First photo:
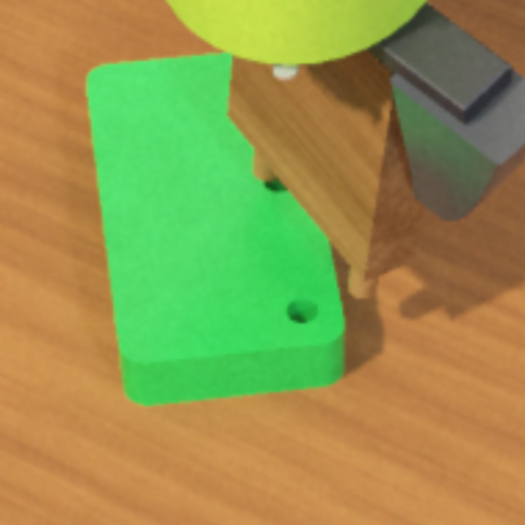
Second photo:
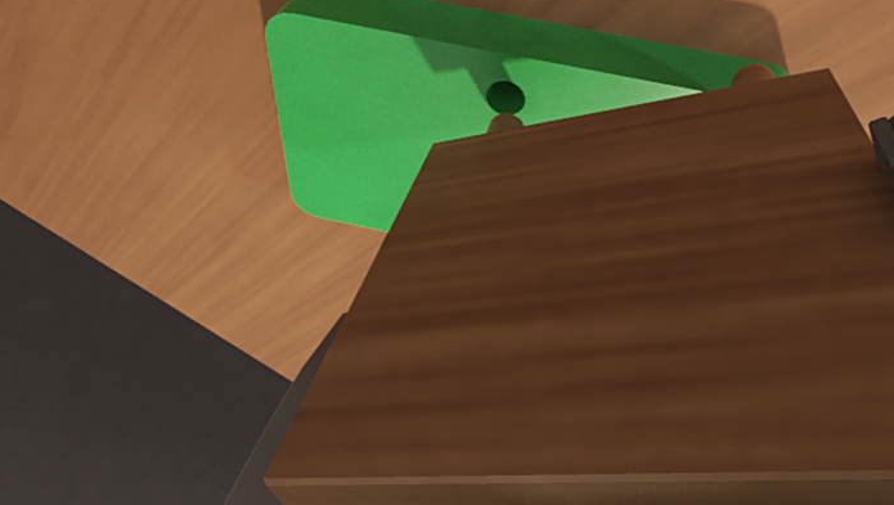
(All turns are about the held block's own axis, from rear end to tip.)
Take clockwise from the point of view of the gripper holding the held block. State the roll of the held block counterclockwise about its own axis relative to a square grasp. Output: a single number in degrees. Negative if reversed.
-13

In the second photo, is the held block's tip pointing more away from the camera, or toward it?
Away

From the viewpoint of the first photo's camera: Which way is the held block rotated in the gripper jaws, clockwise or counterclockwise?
Clockwise
